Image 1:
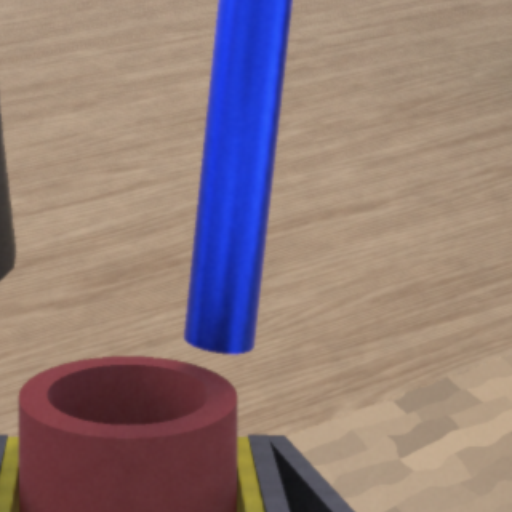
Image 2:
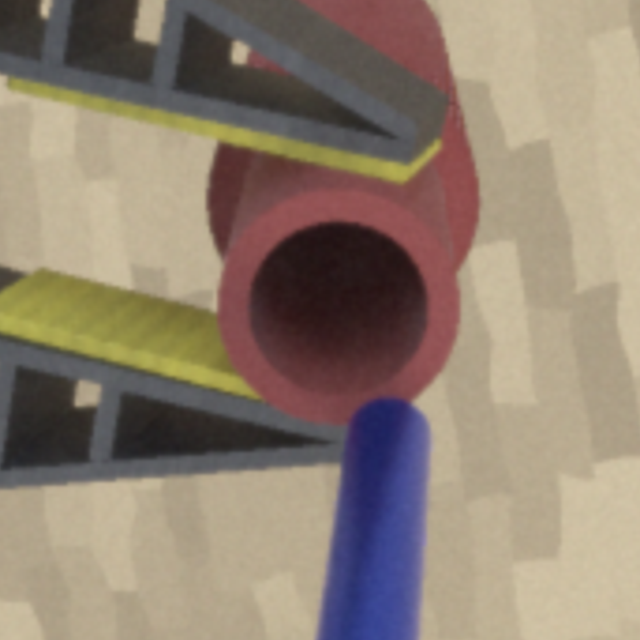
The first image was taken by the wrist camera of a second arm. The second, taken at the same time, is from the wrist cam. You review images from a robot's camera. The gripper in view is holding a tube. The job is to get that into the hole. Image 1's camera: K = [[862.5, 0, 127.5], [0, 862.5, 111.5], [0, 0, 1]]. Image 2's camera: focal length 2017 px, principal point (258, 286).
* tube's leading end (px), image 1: (218, 340)
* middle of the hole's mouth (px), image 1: (127, 391)
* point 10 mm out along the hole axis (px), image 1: (127, 275)
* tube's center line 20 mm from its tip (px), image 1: (242, 123)
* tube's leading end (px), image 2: (389, 436)
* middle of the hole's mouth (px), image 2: (338, 309)
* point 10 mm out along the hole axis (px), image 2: (336, 349)
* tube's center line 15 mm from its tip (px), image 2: (379, 529)
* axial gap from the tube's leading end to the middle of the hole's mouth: 2.6 mm
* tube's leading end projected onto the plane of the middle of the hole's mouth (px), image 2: (388, 424)
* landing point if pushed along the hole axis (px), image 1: (218, 369)

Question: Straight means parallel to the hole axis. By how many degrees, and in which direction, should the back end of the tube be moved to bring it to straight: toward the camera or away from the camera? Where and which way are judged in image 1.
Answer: 2°, away from the camera

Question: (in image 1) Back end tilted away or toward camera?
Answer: toward

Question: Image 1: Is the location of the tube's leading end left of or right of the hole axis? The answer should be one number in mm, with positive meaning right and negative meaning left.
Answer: 8.0

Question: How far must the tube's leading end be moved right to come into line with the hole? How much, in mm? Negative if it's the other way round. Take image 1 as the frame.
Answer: -8.0

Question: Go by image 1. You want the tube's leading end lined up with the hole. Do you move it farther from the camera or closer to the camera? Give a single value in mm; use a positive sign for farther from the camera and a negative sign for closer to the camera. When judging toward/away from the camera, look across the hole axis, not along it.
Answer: -6.0

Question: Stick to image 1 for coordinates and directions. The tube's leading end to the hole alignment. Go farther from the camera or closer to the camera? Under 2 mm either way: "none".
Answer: closer

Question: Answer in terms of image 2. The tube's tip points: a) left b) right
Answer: b

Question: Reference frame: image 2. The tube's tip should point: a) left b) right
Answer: a
